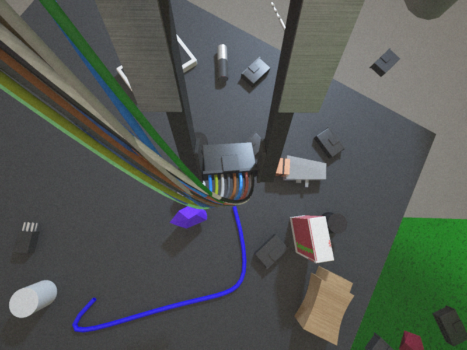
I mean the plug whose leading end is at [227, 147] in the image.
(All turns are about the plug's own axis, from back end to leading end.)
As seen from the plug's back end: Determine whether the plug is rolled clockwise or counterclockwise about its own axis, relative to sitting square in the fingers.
Clockwise
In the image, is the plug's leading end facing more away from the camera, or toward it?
Away
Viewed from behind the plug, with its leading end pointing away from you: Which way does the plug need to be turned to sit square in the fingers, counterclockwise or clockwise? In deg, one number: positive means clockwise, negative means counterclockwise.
-5
